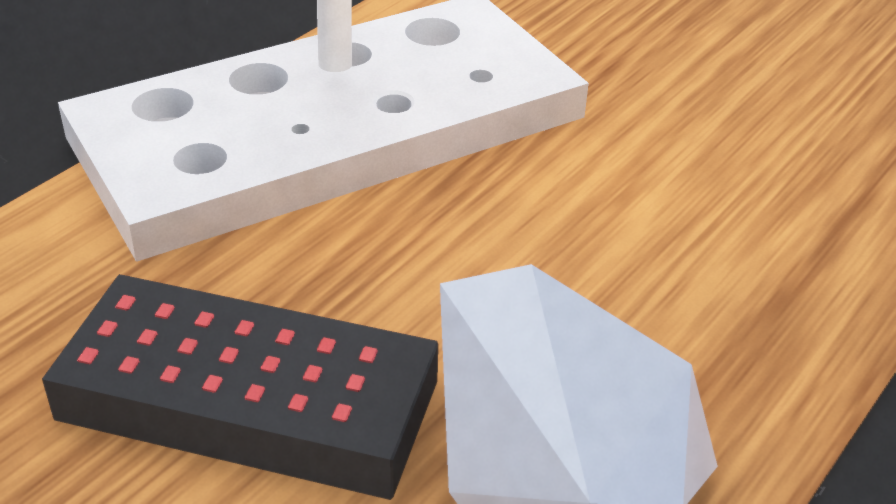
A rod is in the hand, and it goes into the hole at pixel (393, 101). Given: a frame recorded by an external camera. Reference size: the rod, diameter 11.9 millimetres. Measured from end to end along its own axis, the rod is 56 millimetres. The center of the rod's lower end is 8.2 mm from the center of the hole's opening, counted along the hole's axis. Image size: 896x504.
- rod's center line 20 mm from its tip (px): x=334, y=12
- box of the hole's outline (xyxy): [376, 91, 411, 111]
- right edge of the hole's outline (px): x=411, y=101
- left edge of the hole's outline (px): x=376, y=101
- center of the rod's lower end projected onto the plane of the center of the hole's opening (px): x=336, y=84
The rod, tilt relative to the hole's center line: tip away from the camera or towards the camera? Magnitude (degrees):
towards, 6°
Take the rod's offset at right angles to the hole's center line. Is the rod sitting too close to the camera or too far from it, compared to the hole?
Too far
